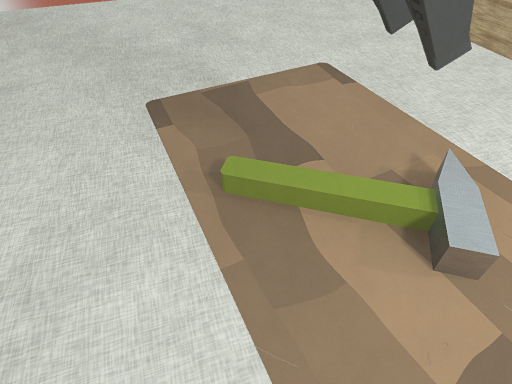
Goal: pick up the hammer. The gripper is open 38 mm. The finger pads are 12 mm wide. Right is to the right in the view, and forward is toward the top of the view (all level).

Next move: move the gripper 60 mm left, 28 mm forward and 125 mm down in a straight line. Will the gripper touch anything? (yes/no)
yes
